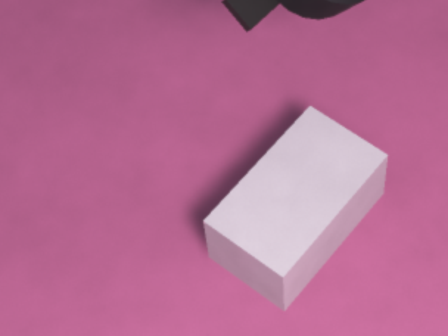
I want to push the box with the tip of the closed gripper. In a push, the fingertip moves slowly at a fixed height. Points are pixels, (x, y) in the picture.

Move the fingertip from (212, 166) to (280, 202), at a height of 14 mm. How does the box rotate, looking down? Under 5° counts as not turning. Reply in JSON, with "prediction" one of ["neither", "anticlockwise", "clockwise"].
{"prediction": "neither"}
